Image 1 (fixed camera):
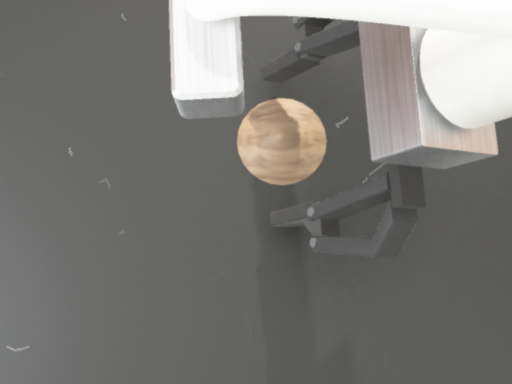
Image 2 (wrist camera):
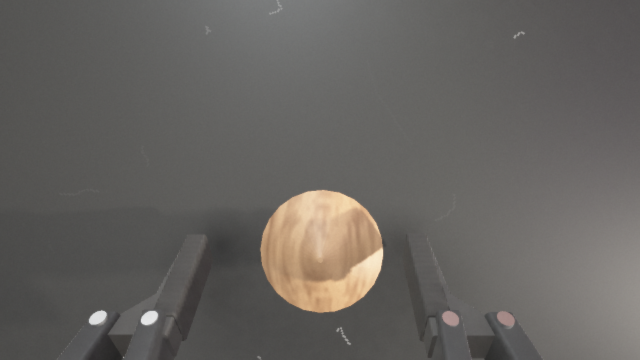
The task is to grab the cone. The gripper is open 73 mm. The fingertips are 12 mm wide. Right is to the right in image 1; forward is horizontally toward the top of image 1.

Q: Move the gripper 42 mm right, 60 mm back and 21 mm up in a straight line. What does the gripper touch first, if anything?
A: Nothing
